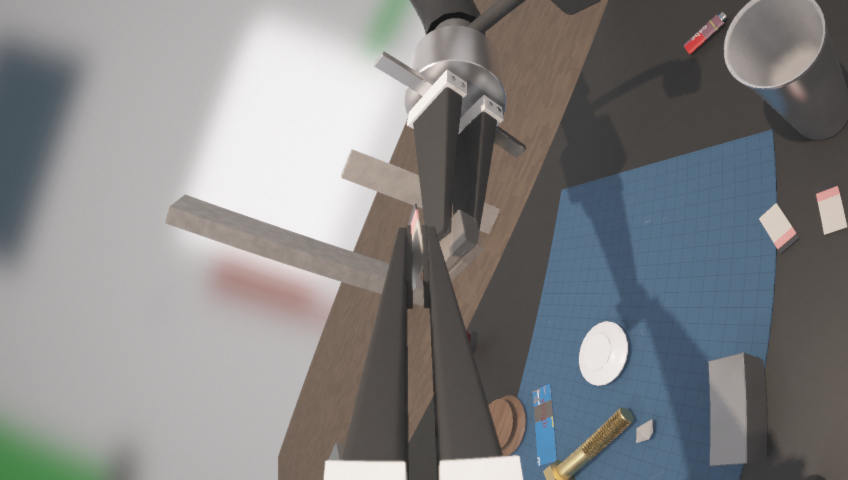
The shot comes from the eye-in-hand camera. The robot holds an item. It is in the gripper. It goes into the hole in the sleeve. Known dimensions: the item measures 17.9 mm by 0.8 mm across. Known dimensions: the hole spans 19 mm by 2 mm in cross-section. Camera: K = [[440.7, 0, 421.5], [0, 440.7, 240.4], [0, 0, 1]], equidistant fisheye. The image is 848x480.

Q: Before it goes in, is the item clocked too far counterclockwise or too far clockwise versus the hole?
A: counterclockwise
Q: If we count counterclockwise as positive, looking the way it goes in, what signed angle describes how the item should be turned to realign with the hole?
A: -21°
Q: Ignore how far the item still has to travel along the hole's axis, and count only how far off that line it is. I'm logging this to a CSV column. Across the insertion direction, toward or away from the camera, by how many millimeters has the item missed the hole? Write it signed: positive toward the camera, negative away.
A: 31.7
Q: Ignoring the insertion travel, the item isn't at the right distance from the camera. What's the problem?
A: It's too close to the camera.
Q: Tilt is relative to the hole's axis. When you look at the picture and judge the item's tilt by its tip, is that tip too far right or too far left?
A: The tip is too far left.
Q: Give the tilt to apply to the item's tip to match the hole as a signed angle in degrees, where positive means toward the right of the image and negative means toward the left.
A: +3°
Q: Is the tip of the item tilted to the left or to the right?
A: The tip is tilted to the left.
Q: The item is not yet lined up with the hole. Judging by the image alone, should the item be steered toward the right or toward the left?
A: Toward the right
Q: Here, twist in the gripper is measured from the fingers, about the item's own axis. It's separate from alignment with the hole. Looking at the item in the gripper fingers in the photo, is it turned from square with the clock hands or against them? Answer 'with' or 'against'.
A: with
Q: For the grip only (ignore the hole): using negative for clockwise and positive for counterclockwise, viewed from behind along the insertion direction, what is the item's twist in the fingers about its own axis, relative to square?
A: -15°
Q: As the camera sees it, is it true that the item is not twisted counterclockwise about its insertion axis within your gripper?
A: Yes
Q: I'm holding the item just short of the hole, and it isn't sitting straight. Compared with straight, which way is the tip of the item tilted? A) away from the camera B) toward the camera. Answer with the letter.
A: B
